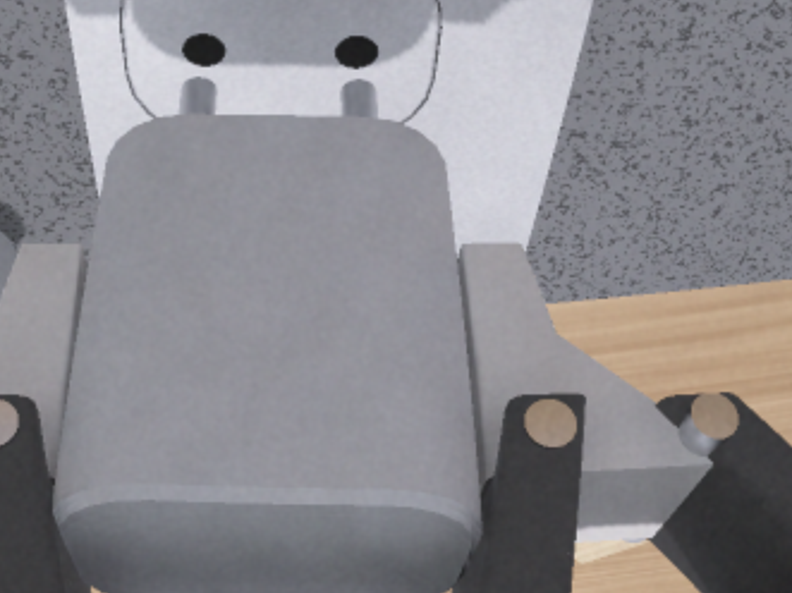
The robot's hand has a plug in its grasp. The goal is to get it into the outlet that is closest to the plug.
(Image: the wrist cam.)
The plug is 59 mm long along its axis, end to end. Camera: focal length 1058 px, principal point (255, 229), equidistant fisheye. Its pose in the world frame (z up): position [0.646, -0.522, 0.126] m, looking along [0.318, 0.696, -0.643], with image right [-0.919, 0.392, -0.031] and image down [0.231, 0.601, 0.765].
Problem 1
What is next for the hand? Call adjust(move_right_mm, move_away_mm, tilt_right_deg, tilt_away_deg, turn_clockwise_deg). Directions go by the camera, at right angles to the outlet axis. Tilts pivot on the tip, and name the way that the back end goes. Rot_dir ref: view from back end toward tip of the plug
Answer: adjust(0.1, 0.0, 0, 0, 0)
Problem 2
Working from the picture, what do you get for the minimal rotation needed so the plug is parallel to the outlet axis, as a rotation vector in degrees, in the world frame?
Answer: [0, 0, 0]
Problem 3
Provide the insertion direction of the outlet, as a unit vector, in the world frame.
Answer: [0.00, 0.00, -1.00]
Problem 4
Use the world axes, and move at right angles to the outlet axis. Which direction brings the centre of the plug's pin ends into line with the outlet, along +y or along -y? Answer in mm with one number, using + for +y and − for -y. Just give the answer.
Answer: 0
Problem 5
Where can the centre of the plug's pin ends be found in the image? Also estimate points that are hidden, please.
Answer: (278, 88)
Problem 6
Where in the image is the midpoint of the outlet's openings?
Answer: (280, 51)
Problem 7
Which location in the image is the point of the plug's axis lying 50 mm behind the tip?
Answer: (268, 467)
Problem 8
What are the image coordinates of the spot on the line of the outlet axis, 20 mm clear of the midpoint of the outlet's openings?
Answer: (277, 167)
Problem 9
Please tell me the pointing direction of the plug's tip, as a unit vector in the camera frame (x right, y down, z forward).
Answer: [0.03, -0.76, 0.64]
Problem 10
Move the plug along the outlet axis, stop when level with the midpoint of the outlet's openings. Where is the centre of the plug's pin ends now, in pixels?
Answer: (279, 50)
